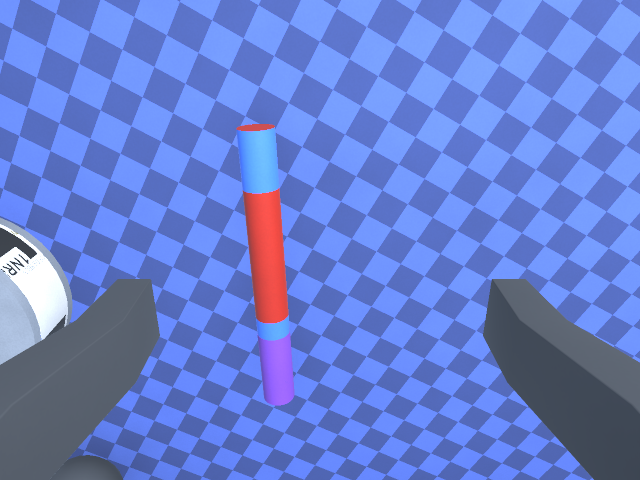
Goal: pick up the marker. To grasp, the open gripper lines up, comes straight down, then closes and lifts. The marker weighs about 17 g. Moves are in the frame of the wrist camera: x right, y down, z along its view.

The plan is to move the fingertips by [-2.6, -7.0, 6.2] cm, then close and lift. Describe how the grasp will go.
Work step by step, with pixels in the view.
Open fingertips: [143, 111] and [369, 111]
Their height above the table: 1.3 cm
Way in: clear.
The fingers overlap it by 0.3 cm from their tips.
They meet a corner or a slope.
That's too steep for friction to hold.
Answer: It slips out of the fingers as they lift.
